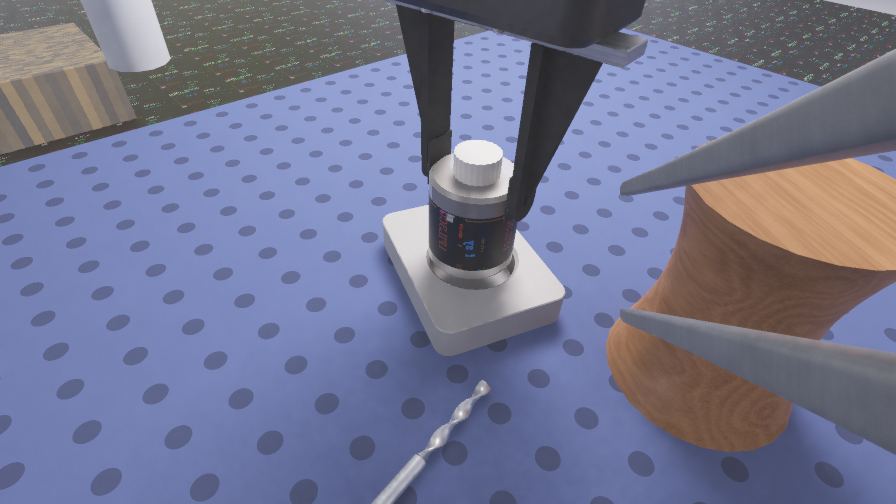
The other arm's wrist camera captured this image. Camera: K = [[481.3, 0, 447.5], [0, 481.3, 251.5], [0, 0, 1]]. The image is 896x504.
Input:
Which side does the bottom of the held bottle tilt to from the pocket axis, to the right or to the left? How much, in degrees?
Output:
0.0°

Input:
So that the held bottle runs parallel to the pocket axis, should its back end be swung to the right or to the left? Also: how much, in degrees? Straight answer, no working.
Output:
0.0°
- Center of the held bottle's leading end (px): (470, 252)
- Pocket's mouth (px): (472, 256)
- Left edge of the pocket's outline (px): (430, 252)
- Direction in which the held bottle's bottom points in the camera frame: [-0.03, 0.75, 0.66]

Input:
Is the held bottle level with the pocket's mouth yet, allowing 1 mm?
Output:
No
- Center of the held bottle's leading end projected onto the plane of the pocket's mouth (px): (469, 255)
